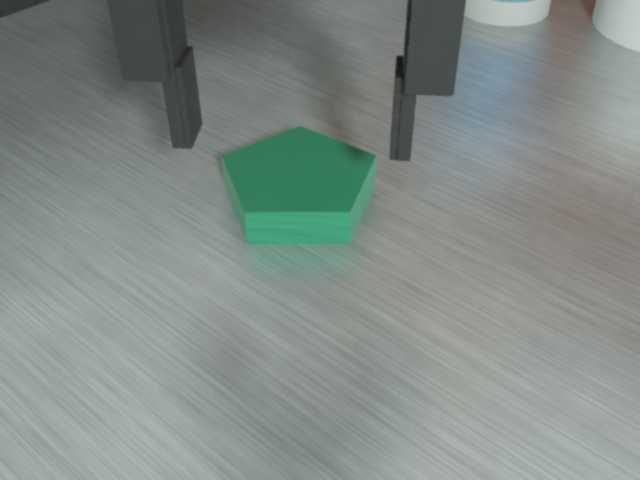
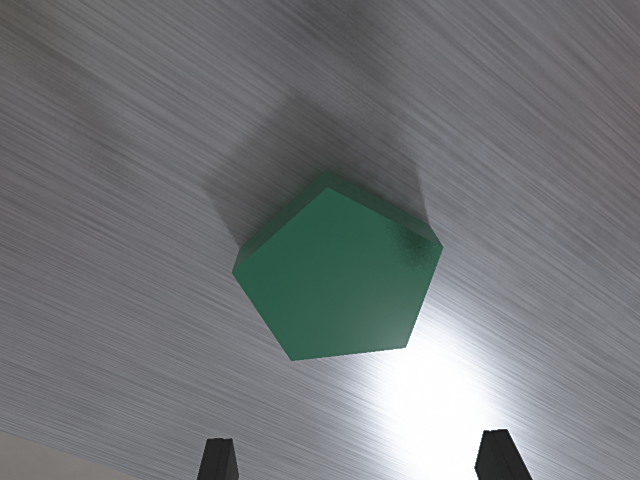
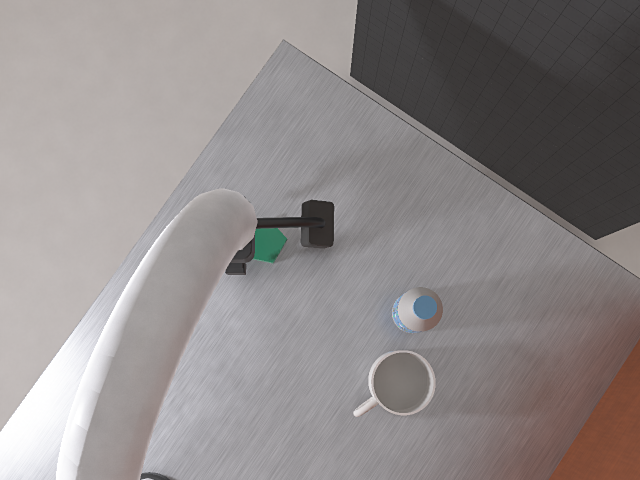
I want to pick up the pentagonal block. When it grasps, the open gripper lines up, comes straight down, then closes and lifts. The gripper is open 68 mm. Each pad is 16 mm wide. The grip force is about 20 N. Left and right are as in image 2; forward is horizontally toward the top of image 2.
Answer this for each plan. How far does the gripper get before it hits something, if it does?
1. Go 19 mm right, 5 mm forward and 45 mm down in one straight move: About 39 mm
